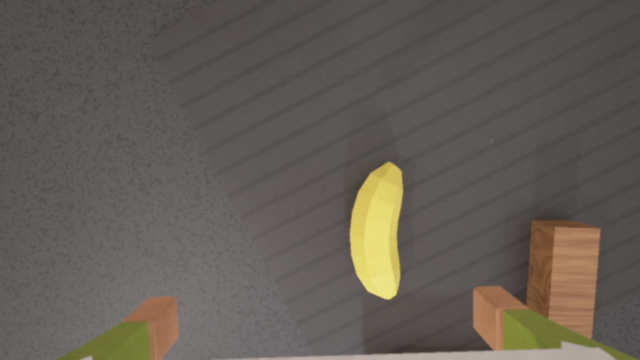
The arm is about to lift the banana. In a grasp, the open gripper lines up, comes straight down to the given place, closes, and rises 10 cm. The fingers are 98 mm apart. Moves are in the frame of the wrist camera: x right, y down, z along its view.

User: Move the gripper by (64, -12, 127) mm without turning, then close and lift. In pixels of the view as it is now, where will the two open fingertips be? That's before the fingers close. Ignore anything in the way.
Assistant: (343, 229) and (487, 224)

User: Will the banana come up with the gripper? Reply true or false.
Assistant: true
